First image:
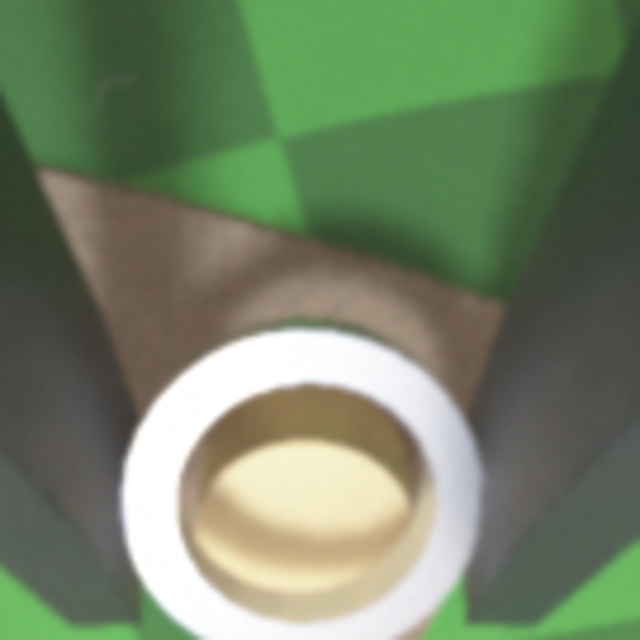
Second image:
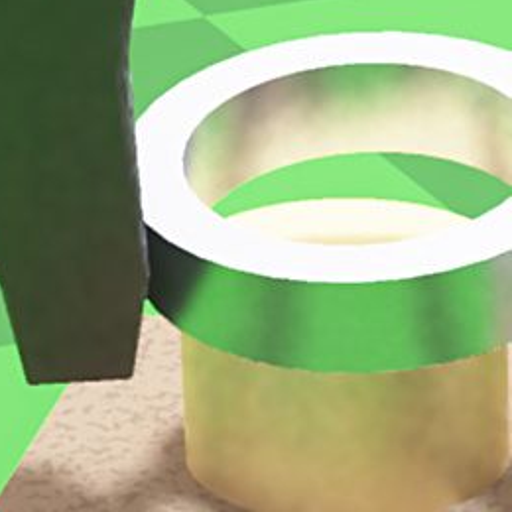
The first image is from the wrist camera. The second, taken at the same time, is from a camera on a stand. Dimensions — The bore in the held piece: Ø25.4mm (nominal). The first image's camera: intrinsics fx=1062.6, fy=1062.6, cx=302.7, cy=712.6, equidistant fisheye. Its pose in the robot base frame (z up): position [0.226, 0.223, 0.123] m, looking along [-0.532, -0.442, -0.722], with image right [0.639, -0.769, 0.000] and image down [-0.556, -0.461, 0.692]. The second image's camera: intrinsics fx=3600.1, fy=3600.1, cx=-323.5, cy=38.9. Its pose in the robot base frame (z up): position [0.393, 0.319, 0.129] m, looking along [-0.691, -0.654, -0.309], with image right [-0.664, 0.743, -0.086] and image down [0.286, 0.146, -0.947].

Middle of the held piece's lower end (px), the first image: [300, 479]
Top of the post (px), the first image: [305, 539]
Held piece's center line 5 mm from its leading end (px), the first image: [303, 497]
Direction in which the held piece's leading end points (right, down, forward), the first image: [-0.06, -0.55, 0.84]
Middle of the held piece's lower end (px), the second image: [365, 242]
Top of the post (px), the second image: [340, 258]
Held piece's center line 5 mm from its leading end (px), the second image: [361, 183]
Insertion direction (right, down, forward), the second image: [0.09, 0.95, 0.31]
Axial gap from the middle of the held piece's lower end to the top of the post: 5.8 mm
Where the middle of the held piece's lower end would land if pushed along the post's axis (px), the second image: [367, 315]
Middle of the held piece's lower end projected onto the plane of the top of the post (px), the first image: [301, 451]
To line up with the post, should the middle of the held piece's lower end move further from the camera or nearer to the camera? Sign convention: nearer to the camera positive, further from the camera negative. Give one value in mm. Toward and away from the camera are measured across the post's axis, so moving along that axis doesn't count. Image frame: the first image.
-11.3
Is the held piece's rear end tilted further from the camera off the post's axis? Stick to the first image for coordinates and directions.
No
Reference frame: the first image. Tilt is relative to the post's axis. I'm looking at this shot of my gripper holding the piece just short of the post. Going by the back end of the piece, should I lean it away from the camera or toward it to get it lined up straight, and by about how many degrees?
Away from the camera, 11°
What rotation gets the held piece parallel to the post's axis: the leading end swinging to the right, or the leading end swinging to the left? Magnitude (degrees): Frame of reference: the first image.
Right, 3°
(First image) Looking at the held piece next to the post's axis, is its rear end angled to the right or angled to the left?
Right
